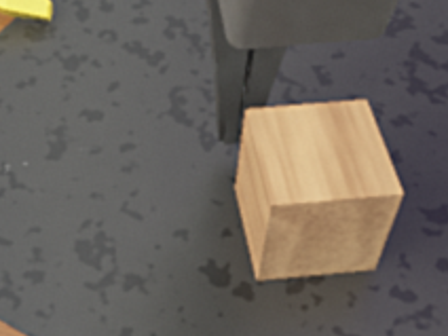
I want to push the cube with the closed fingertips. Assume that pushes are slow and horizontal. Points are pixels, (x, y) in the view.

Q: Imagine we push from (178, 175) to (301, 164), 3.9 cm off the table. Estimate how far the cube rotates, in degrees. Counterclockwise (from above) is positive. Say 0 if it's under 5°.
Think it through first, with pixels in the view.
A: In the view, it goes mostly right.
The center of mass is at (311, 190). Projected to the push's height, it's at (317, 163).
The push's line passes through the center of mass.
Pushing right, through the center of mass, slides it with almost no turn.
Answer: 0
